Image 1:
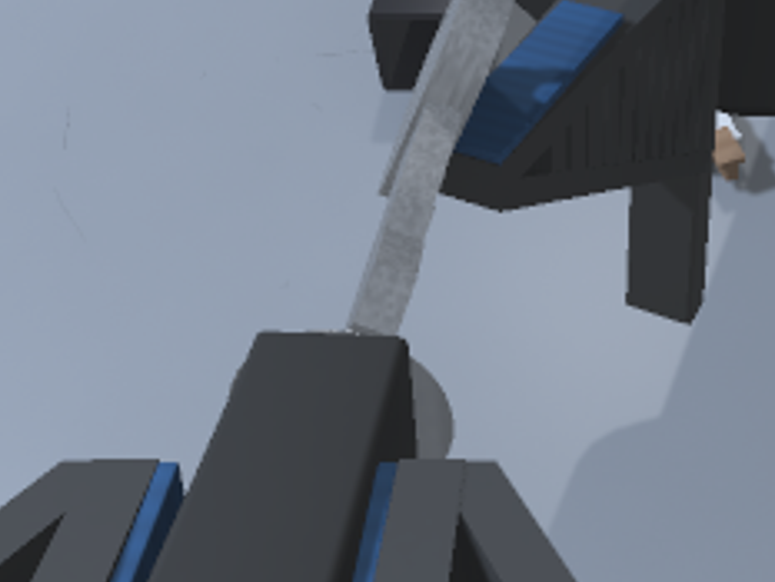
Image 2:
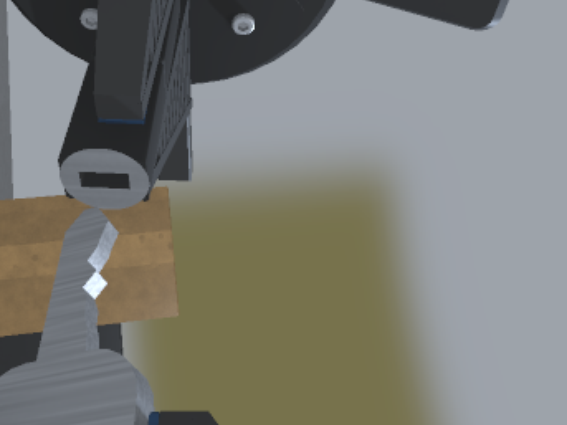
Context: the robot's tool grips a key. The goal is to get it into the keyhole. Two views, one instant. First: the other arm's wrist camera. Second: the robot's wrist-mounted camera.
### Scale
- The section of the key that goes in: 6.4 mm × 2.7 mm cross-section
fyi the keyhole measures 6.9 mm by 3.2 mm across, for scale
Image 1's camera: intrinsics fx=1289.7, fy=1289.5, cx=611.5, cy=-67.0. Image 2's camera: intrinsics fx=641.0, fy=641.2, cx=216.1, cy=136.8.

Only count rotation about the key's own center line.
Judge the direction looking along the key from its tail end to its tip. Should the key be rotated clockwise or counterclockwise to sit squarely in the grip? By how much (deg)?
Clockwise, 22°
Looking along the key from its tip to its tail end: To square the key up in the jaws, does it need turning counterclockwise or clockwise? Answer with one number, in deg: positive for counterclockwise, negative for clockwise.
+22
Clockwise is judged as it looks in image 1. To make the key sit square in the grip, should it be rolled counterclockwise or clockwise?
Counterclockwise
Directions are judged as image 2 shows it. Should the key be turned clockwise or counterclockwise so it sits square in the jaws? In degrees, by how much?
Clockwise, 22°
